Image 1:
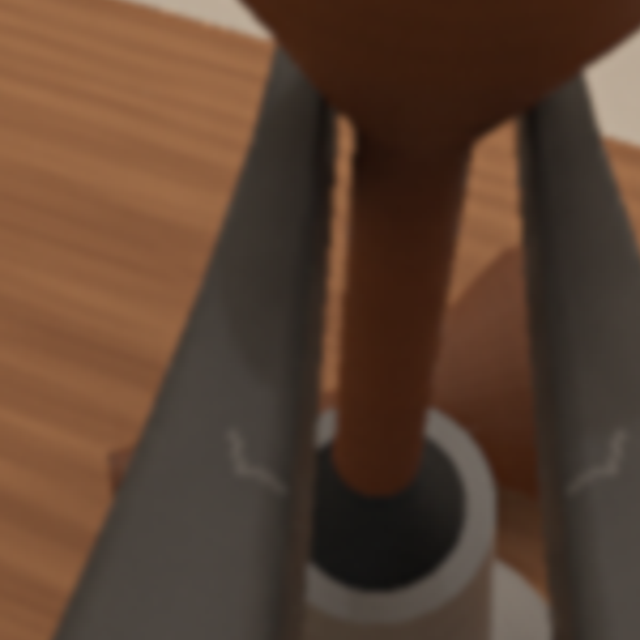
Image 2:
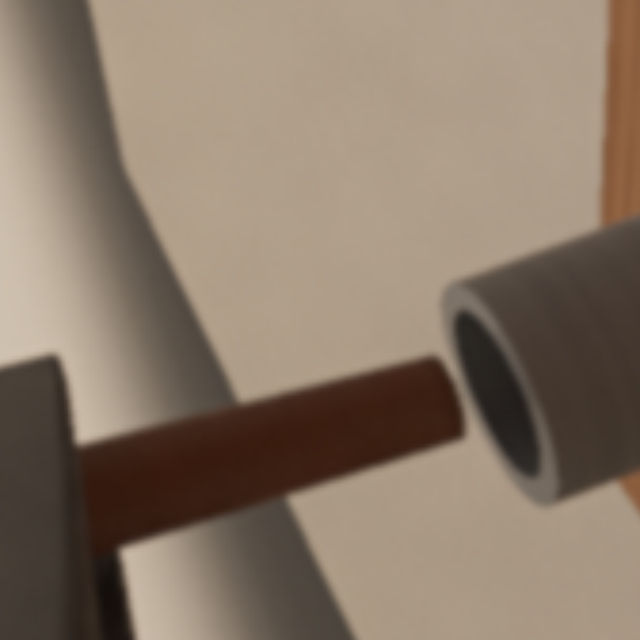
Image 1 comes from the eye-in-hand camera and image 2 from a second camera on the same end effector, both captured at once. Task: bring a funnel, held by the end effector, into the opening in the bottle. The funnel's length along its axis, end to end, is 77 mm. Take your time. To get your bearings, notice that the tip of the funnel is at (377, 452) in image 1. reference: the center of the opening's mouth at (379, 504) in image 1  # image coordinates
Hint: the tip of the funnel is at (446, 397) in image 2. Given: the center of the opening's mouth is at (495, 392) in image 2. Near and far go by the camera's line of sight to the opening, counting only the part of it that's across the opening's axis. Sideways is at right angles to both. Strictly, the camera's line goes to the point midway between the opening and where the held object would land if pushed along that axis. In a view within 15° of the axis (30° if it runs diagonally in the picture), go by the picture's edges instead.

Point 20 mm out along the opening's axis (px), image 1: (377, 364)
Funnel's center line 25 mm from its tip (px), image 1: (398, 271)
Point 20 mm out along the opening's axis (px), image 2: (304, 465)
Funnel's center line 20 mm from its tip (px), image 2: (253, 452)
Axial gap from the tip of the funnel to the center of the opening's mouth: 4 mm
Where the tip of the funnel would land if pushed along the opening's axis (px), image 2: (484, 382)
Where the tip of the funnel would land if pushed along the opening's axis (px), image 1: (377, 479)
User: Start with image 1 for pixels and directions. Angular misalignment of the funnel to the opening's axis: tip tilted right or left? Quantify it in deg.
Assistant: 5° left
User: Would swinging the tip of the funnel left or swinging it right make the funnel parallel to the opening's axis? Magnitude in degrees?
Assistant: 5° right
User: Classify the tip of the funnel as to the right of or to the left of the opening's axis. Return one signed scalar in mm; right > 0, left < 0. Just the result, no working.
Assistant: 0
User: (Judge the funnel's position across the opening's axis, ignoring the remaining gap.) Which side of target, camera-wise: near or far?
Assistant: Far.
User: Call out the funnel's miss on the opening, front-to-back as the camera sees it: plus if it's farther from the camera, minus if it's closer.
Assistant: +2 mm
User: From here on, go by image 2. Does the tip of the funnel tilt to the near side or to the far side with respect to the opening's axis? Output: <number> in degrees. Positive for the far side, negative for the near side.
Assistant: 3
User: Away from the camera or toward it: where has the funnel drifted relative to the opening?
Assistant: Away from it
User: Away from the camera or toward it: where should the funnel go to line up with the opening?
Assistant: Toward it
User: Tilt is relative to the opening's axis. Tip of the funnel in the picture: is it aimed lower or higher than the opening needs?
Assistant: lower
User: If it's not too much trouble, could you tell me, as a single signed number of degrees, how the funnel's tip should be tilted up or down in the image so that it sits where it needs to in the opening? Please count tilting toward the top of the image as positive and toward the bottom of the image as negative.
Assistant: +4°
